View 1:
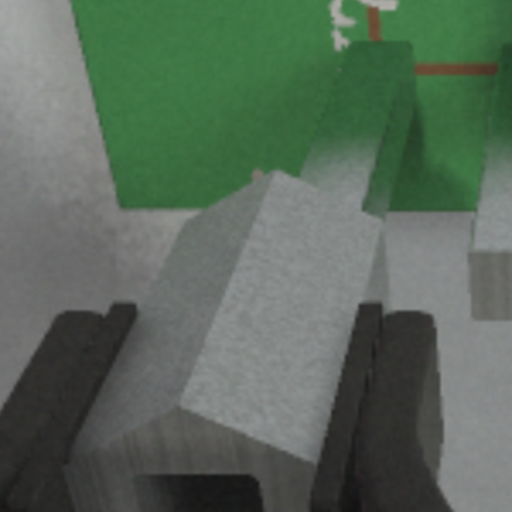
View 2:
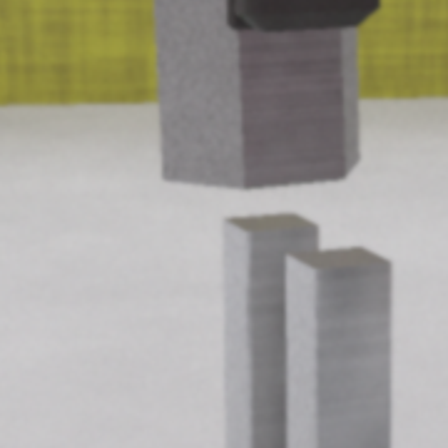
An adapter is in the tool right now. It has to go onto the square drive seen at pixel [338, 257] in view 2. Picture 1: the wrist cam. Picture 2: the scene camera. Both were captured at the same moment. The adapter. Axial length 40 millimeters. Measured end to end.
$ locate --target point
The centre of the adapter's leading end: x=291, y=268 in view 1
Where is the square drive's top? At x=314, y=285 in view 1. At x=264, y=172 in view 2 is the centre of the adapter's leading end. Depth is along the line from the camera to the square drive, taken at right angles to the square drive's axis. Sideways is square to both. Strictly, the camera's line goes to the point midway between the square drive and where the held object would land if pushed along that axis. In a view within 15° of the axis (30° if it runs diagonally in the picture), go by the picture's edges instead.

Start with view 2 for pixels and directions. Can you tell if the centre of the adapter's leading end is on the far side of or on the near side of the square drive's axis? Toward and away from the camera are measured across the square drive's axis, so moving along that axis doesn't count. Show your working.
View 2: leading end at x=264, y=172, square drive at x=338, y=257
View 1: leading end at x=291, y=268, square drive at x=314, y=285
Let g be the gap along the axis, d the offset away from view 2's camera, and s the offset to the right in view 2
s ≈ -8.2 mm
In view 2 it looks 9.7 mm out along the axis: 0.98 g + 0.22 d = 9.7
In view 1 it looks -2.6 mm across the axis (right is positive): 1.0 d + 0.02 s = -2.6
Solving: g = 10.4 mm, d = -2.4 mm
Final answer: near side
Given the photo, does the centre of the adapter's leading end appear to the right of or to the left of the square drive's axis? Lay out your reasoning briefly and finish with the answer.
Leading end at x=264, y=172, square drive at x=338, y=257
Gap along the axis ≈ 10.5 mm
Pushed straight on, it lands at x=264, y=263
Its miss has a component of 74.0 px left
Scale that way ≈ 8.98 px/mm
Offset = 74.0 / 8.98 = 8.2 mm
Final answer: left
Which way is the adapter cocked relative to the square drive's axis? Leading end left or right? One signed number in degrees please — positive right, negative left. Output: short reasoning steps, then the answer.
Leading end at x=264, y=172
10 mm back along its center line: x=260, y=83
If it were straight, that would be at x=263, y=83
The difference has a component of 2.6 px left
At about 9.23 px/mm, that's 2.6 / 9.23 = 0.3 mm
Its tail end leans asin(0.3 / 10) = 2° that way, so its leading end points right
Final answer: 2
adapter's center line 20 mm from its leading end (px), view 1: x=253, y=379
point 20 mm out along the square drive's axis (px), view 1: x=279, y=390
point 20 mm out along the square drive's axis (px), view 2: x=338, y=85
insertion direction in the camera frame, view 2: [-0.03, 0.99, 0.16]
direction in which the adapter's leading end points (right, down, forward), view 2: [0.00, 0.99, 0.16]
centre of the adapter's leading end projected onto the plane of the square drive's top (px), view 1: x=309, y=218
